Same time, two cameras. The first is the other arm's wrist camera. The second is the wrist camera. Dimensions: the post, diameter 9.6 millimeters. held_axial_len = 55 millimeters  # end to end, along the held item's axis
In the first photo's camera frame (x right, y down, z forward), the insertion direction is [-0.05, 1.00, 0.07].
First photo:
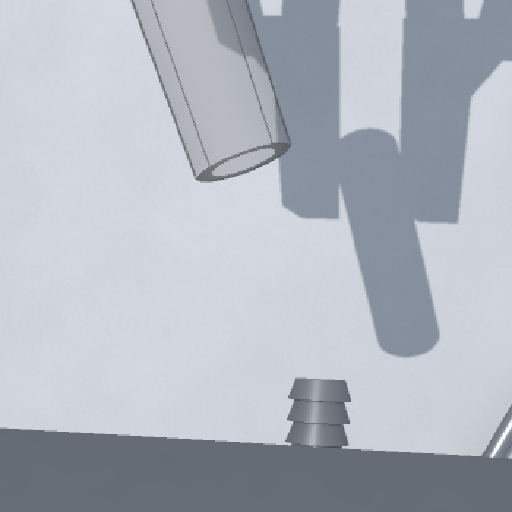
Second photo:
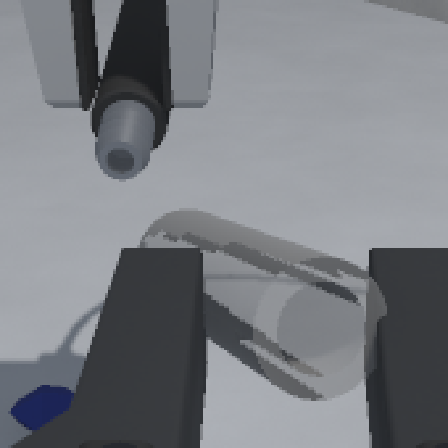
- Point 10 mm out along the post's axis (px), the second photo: (113, 191)
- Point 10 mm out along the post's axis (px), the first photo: (324, 312)
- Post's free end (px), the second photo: (120, 161)
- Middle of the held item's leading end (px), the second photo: (186, 260)

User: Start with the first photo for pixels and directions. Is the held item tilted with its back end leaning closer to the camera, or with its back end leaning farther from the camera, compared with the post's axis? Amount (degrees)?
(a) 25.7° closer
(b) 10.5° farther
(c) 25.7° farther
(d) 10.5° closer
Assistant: a

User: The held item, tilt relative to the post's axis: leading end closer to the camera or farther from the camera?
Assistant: Farther
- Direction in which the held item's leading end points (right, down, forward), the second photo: [-0.33, -0.15, 0.93]
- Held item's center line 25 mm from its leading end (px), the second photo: (237, 286)
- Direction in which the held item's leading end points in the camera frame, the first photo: [0.33, 0.83, 0.45]
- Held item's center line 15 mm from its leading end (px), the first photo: (208, 59)
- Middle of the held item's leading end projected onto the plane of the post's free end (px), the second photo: (199, 154)
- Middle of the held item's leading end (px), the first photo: (243, 162)
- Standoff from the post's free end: 31.3 mm
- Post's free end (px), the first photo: (320, 379)

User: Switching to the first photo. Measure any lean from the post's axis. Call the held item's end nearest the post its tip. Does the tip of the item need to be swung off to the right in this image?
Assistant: No.

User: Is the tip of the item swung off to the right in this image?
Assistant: Yes.
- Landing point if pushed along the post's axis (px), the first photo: (231, 374)
